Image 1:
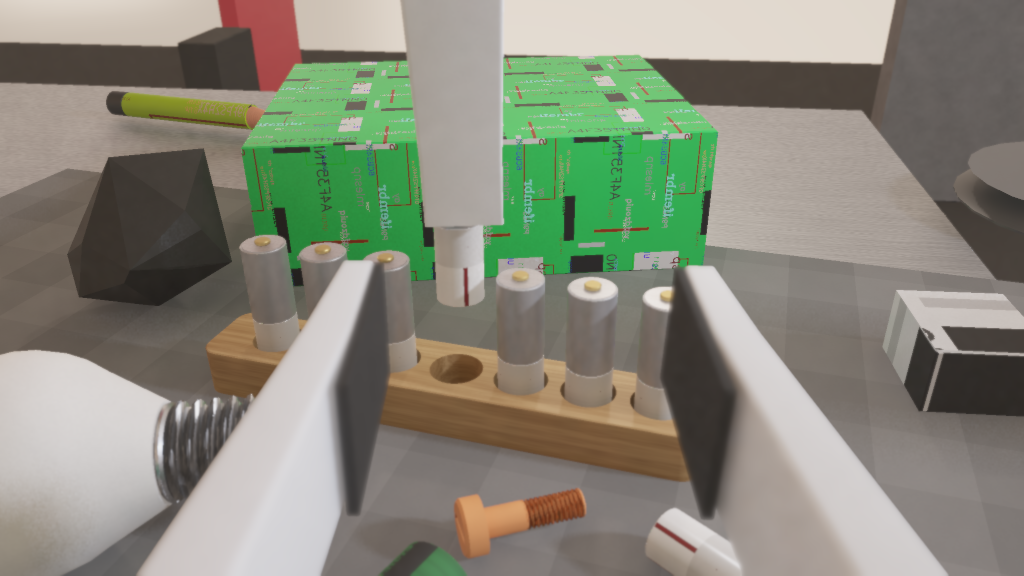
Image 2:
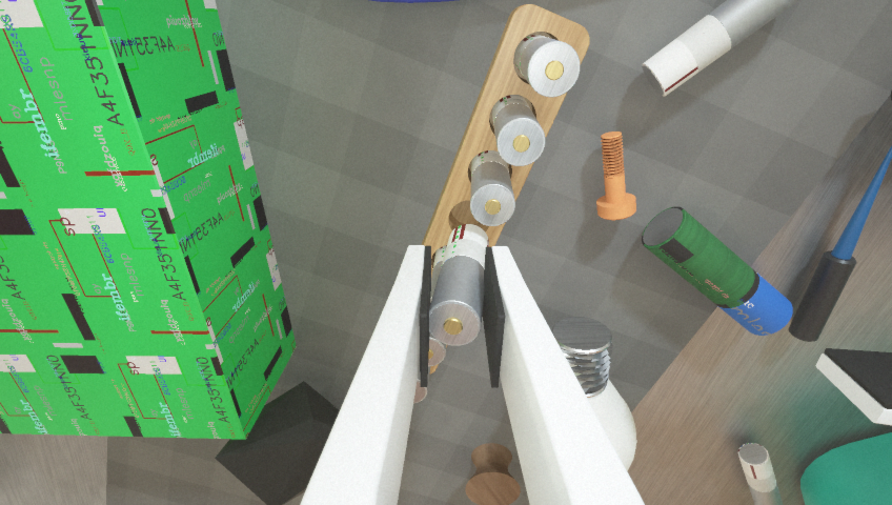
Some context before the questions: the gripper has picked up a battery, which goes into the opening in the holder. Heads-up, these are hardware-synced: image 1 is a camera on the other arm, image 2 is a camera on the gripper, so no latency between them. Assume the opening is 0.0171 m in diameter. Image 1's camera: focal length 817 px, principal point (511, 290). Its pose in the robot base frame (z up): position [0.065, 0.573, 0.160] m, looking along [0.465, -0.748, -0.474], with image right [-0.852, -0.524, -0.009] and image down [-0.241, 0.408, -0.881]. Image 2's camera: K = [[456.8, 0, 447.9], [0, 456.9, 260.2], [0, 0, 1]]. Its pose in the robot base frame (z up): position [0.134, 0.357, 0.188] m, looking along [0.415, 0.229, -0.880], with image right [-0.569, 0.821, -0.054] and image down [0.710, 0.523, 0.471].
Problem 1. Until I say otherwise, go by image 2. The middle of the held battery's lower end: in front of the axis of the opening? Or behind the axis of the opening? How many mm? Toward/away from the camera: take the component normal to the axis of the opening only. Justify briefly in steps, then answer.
Image 2: tip at (468, 242), opening at (469, 220)
Image 1: tip at (460, 297), opening at (456, 368)
Let g be the gap along the axis, d the offset away from image 2's camera, and s the offset to the right in image 2
s ≈ 0.1 mm
In image 2 it looks 7.8 mm out along the axis: 0.39 g + 0.92 d = 7.8
In image 1 it looks 21.2 mm out along the axis: 0.83 g + 0.02 d - 0.55 s = 21.2
Solving: g = 25.7 mm, d = -2.4 mm
So: in front, 2.4 mm
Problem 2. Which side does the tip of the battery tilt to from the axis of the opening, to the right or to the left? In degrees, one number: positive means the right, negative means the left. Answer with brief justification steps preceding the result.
Tip at (468, 242)
50 mm back along its center line: (453, 324)
If it were straight, that would be at (466, 326)
The difference has a component of 12.6 px to the left
At about 3.88 px/mm, that's 12.6 / 3.88 = 3.2 mm
Its tail end leans asin(3.2 / 50) = 4° that way, so its tip points to the right
So: +4
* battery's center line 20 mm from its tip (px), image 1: (458, 235)
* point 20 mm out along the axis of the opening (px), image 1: (453, 313)
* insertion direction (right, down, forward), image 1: [0.01, 0.88, 0.47]
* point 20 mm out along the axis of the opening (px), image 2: (468, 241)
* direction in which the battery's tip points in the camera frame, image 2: [0.12, -0.46, 0.88]
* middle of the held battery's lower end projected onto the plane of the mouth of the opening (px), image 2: (469, 214)
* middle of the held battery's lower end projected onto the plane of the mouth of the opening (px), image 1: (463, 368)
